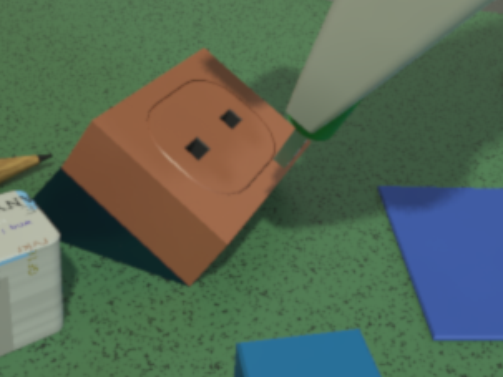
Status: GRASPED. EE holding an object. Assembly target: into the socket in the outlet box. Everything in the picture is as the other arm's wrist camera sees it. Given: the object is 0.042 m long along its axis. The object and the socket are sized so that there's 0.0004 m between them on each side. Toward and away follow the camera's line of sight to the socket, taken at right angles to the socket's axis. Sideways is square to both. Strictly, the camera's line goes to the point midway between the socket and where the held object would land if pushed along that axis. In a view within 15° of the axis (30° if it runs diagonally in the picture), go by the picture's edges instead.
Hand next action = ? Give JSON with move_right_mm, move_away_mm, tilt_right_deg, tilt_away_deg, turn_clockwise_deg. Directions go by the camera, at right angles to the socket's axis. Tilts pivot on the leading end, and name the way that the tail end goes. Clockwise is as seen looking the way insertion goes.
{"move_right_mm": -20.2, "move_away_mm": 6.6, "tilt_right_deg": 4, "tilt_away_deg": 8, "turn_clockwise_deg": -1}

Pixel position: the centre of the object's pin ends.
(300, 138)

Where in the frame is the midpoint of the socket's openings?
(215, 133)

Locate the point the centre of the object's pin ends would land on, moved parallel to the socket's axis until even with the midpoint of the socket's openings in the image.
(258, 187)
